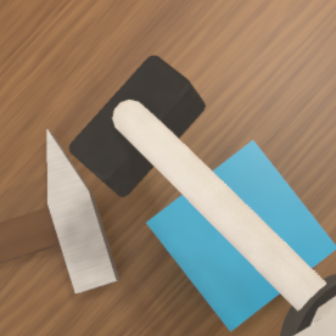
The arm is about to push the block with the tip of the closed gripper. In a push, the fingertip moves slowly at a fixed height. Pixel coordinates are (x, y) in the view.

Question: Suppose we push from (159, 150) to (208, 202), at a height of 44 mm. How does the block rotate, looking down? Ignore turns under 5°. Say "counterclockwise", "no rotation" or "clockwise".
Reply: no rotation
